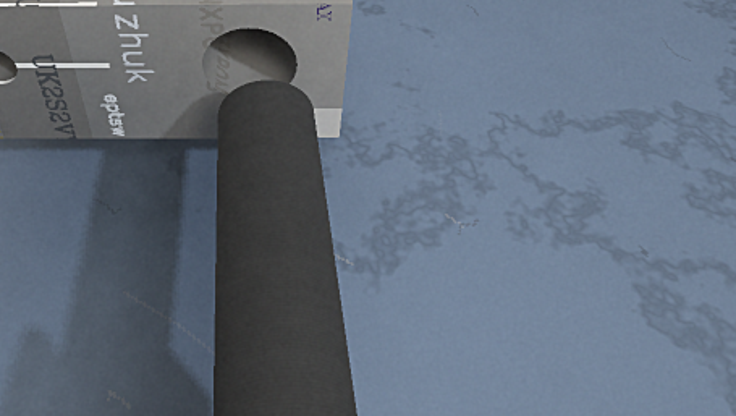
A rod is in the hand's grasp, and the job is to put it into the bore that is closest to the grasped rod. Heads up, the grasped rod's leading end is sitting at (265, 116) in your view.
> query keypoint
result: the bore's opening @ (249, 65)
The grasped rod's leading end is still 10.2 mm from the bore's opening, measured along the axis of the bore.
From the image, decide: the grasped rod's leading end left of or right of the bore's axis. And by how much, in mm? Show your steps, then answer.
Tip at (265, 116), bore at (249, 65)
Gap along the axis ≈ 10.2 mm
Pushed straight in, it lands at (265, 83)
Its miss has a component of 16.3 px right
Scale that way ≈ 4.57 px/mm
Offset = 16.3 / 4.57 = 3.6 mm
=> 3.6 mm right
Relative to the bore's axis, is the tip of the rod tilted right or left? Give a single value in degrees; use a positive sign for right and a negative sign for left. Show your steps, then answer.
Tip at (265, 116)
50 mm back along its center line: (279, 340)
If it were straight, that would be at (266, 345)
The difference has a component of 13.7 px right
At about 6.46 px/mm, that's 13.7 / 6.46 = 2.1 mm
Its rear end leans asin(2.1 / 50) = 2° that way, so its tip points left
=> -2
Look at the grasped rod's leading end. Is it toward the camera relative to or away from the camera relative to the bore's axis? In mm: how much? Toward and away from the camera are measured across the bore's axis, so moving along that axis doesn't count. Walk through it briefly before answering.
Tip at (265, 116), bore at (249, 65)
Gap along the axis ≈ 10.2 mm
Pushed straight in, it lands at (265, 83)
Its miss has a component of 18.1 px away from the camera
Scale that way ≈ 3.41 px/mm
Offset = 18.1 / 3.41 = 5.3 mm
=> 5.3 mm away
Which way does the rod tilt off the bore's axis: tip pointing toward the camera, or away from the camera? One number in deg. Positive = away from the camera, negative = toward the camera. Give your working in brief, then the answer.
Tip at (265, 116)
50 mm back along its center line: (279, 340)
If it were straight, that would be at (266, 345)
The difference has a component of 5.3 px toward the camera
At about 3.07 px/mm, that's 5.3 / 3.07 = 1.7 mm
Its rear end leans asin(1.7 / 50) = 2° that way, so its tip points away from the camera
=> 2
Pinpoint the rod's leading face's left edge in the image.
(217, 117)
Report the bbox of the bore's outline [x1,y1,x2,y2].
[202, 28, 297, 99]
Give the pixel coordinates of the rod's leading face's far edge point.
(265, 150)
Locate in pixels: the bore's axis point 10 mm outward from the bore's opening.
(248, 97)
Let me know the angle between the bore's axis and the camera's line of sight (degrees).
41
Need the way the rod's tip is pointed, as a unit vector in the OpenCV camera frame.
[-0.02, -0.65, 0.76]
